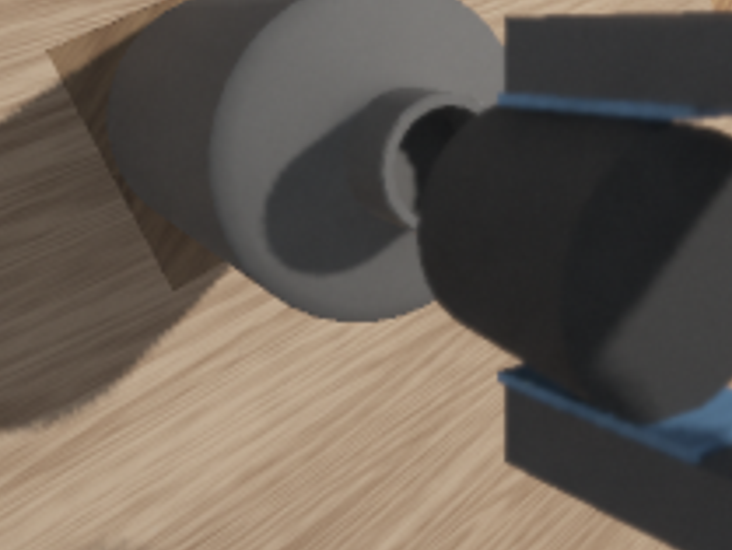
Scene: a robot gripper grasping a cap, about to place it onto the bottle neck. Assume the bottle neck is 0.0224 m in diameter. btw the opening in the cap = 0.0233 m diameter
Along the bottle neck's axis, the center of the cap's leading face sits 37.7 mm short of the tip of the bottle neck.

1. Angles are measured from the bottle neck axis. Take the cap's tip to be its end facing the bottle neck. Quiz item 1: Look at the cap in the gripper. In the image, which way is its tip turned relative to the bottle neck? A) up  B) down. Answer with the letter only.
A
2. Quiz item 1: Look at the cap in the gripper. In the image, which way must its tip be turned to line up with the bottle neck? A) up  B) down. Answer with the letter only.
B
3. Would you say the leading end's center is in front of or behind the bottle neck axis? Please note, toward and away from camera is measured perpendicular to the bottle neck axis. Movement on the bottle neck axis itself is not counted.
in front
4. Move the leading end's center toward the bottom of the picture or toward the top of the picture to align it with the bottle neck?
up
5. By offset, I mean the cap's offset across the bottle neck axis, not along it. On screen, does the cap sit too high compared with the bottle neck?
No
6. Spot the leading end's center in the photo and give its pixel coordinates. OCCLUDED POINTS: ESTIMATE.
(523, 215)
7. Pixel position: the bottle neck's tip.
(448, 164)
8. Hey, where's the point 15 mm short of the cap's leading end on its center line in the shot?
(607, 246)
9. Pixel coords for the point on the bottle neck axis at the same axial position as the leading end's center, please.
(602, 204)
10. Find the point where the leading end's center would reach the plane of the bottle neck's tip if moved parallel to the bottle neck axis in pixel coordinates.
(380, 171)
